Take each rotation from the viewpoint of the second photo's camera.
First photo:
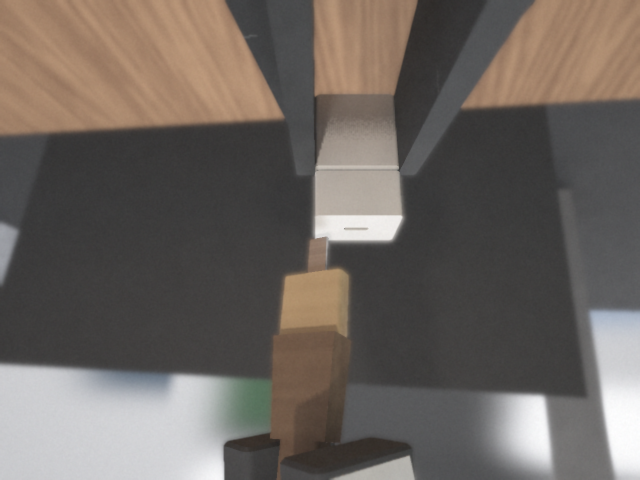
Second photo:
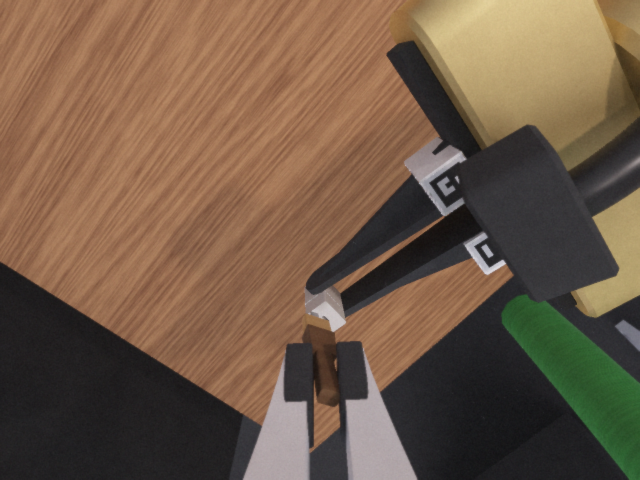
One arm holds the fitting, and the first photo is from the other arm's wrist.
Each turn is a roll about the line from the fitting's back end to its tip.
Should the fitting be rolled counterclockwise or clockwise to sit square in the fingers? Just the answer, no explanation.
counterclockwise
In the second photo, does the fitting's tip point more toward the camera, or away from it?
away
